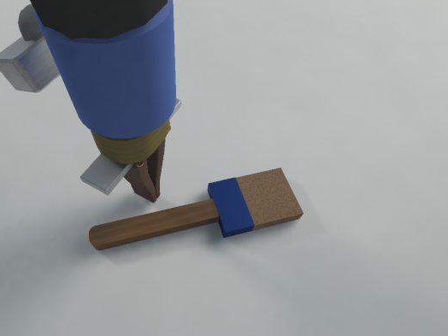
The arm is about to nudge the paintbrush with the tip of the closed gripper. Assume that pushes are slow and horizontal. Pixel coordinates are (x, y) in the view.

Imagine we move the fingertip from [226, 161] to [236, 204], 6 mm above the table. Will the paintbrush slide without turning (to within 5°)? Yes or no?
No
